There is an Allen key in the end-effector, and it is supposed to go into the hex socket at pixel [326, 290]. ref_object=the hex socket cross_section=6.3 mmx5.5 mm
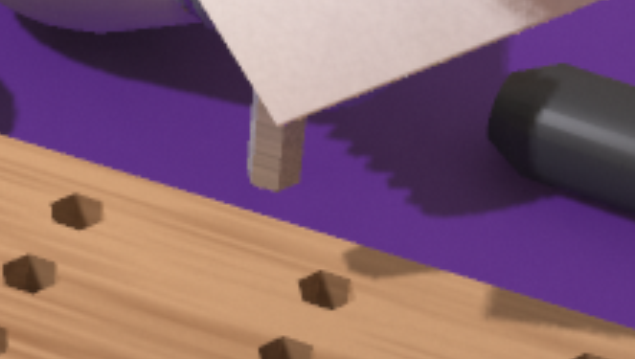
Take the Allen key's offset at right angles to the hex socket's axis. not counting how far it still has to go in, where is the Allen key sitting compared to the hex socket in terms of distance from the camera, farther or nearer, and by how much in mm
farther, 1.6 mm
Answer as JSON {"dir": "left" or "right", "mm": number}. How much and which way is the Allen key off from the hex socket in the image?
{"dir": "left", "mm": 6.7}
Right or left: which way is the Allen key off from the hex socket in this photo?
It's off to the left.
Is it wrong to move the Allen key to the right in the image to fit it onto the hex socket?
No
